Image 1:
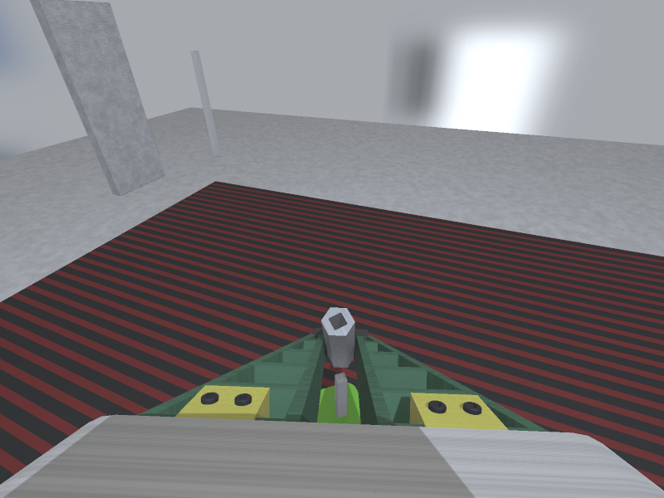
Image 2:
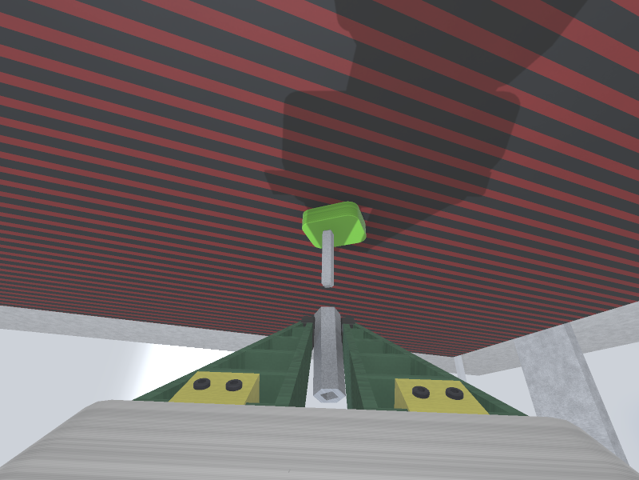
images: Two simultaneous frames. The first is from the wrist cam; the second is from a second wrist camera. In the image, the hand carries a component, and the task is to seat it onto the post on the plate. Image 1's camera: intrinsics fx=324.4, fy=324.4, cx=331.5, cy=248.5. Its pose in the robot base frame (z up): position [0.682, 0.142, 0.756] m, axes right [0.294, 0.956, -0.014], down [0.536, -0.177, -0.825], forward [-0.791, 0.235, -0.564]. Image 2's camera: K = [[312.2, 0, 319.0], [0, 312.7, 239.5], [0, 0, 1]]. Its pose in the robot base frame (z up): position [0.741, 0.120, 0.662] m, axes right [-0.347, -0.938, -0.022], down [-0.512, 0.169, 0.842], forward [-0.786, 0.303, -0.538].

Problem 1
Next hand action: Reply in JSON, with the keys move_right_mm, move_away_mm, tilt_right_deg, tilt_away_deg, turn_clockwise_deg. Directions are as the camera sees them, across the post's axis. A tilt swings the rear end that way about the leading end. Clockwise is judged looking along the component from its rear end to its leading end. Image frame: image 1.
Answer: {"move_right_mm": -0.1, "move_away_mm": -1.9, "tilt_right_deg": 2, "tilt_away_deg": 20, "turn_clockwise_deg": 9}
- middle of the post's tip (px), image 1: [341, 376]
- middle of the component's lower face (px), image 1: [341, 355]
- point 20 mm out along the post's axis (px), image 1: [341, 355]
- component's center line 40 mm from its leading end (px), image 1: [338, 329]
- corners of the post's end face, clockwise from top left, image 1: [335, 374], [343, 371], [346, 378], [338, 381]
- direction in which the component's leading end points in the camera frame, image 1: [0.05, 0.59, 0.81]
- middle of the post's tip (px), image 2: [327, 286]
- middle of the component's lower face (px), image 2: [327, 314]
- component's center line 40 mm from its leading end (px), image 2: [328, 377]
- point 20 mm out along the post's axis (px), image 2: [327, 317]
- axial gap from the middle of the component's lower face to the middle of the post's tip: 17.3 mm
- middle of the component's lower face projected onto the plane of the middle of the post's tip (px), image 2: [327, 287]
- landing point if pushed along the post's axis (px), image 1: [341, 373]
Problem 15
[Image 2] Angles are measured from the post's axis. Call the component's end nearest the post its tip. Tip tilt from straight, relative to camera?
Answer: 20° away from the camera.
